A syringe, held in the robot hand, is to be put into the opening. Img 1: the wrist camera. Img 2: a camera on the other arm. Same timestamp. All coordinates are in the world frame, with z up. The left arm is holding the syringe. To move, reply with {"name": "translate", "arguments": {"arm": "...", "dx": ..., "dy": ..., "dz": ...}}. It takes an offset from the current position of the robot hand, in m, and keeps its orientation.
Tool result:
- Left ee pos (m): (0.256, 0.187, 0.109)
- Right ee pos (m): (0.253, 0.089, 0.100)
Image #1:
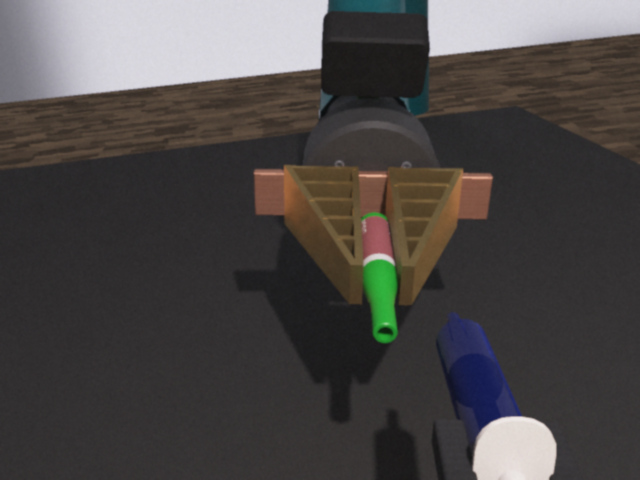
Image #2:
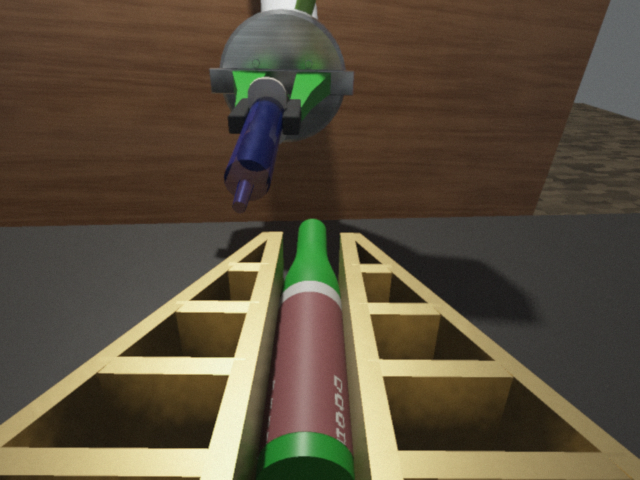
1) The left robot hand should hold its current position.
{"name": "translate", "arguments": {"arm": "left", "dx": 0.000, "dy": 0.000, "dz": 0.000}}
